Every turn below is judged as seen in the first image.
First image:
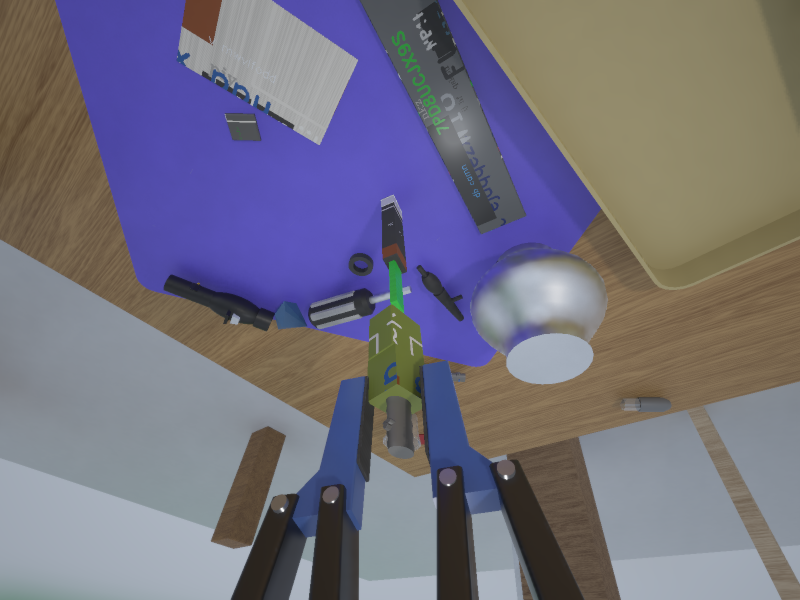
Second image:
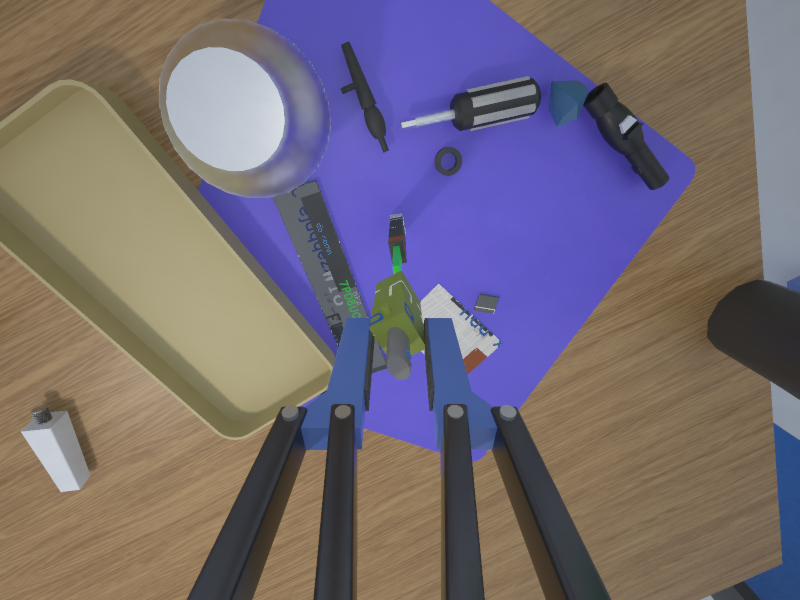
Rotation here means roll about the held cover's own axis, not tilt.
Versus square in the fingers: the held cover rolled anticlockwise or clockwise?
Anticlockwise
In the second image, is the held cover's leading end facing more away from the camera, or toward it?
Away
